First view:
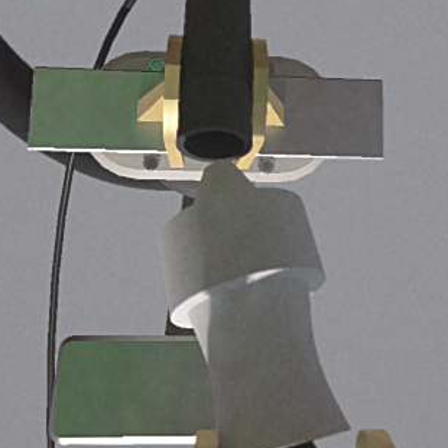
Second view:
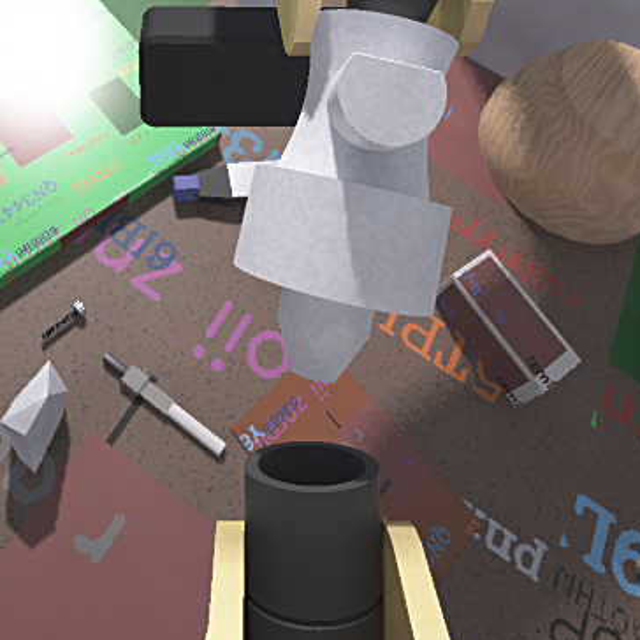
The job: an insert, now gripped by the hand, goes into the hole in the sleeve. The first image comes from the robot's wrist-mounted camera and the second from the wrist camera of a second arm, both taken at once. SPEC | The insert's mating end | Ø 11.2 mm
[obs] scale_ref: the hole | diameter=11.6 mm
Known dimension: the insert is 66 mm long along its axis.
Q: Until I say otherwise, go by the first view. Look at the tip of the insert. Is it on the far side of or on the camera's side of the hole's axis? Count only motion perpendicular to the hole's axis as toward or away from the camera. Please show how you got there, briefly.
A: The first view: tip at [219, 168], hole at [214, 145]
The second view: tip at [312, 374], hole at [311, 464]
Let g be the gap along the axis, d the offset away from the first view's camera, and s the offset to the right in the first view
s ≈ 0.9 mm
In the first view it looks 3.8 mm out along the axis: 0.89 g + 0.46 d = 3.8
In the second view it looks 9.3 mm out along the axis: 0.94 g - 0.33 d + 0.03 s = 9.3
Solving: g = 7.6 mm, d = -6.4 mm
=> camera's side
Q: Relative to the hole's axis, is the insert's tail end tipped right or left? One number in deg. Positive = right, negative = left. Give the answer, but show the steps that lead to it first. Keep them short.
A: Tip at [219, 168]
30 mm back along its center line: [261, 353]
If it were straight, that would be at [214, 360]
The difference has a component of 46.9 px right
At about 6.94 px/mm, that's 46.9 / 6.94 = 6.8 mm
Its tail end leans asin(6.8 / 30) = 13° that way, so its tip points left
=> 13
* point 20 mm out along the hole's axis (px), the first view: [211, 252]
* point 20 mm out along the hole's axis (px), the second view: [308, 272]
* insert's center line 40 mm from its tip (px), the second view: [379, 48]
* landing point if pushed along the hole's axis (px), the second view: [313, 443]
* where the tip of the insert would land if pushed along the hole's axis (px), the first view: [219, 129]
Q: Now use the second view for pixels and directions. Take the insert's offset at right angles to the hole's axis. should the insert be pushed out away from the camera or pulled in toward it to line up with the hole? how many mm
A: pulled in toward the camera, 6.4 mm
